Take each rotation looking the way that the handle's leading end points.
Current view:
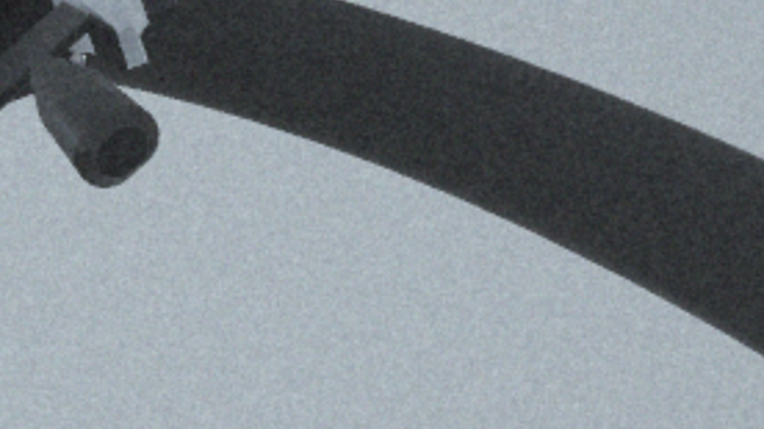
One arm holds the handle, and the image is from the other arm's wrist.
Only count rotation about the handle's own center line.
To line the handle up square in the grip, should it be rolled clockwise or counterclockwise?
Counterclockwise
